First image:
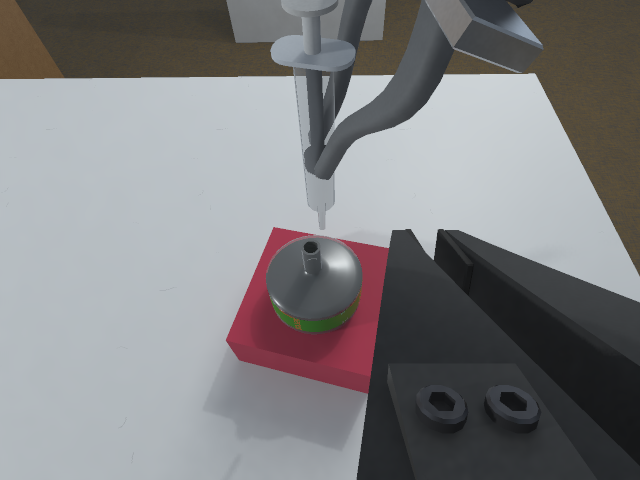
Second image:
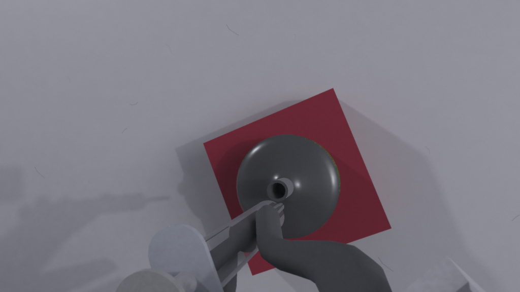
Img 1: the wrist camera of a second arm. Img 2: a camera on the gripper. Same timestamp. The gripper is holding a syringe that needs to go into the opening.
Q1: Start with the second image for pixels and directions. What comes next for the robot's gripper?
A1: Tilt the syringe's tail end 3 degrees right and 3 degrees up in the image, pivoting on its tip. Move the syringe 4.6 mm left and 5.5 mm up in the image. Then push it straight in.
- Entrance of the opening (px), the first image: (310, 247)
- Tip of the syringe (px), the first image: (322, 227)
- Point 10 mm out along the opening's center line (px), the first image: (309, 236)
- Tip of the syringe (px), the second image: (280, 206)
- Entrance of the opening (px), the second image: (277, 190)
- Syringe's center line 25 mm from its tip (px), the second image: (266, 217)
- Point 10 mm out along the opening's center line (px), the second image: (273, 192)
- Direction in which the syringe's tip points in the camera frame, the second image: [0.27, -0.03, 0.96]
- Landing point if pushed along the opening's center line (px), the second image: (286, 202)
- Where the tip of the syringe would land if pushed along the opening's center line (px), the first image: (323, 246)
